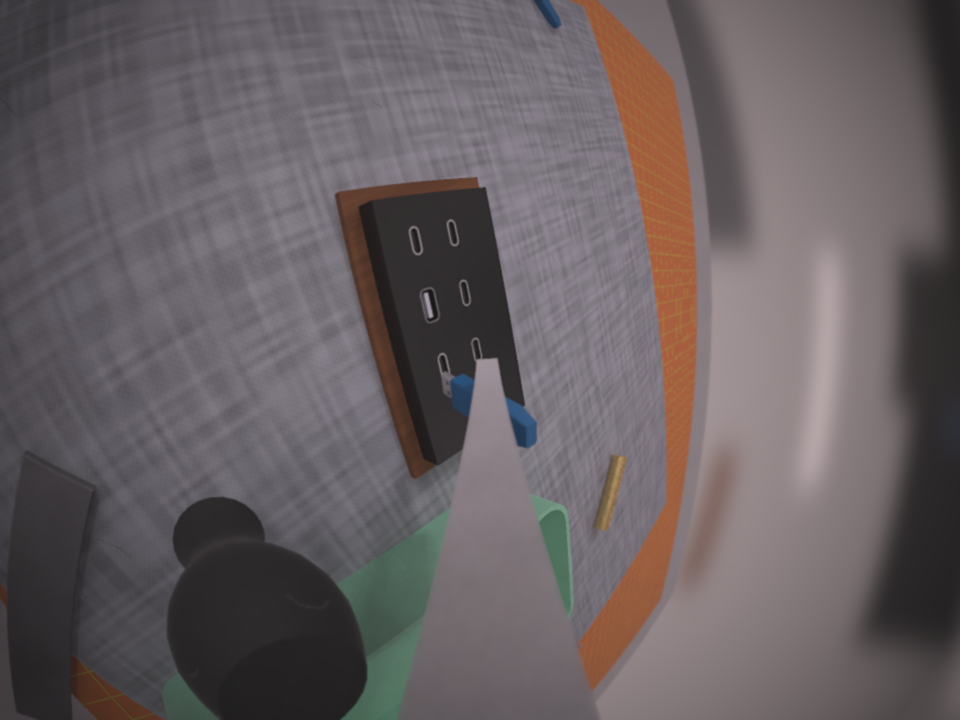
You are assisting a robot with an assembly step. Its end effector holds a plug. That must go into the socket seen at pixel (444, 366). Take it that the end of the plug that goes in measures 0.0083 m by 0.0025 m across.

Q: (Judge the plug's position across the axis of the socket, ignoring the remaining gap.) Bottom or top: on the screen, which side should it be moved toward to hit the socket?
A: top

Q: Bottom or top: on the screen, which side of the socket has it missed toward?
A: bottom

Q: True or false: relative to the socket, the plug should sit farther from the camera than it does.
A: True

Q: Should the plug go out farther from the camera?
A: Yes

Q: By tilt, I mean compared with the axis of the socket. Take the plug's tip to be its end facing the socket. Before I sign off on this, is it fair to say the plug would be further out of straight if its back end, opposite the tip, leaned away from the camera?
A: No

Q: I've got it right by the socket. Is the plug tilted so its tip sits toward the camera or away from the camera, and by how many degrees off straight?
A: Tip away from the camera, 2°

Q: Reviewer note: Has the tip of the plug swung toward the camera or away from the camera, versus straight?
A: The tip has swung 2° away from the camera.

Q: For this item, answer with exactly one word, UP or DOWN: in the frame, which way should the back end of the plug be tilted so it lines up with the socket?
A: UP

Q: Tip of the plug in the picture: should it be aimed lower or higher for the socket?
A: lower
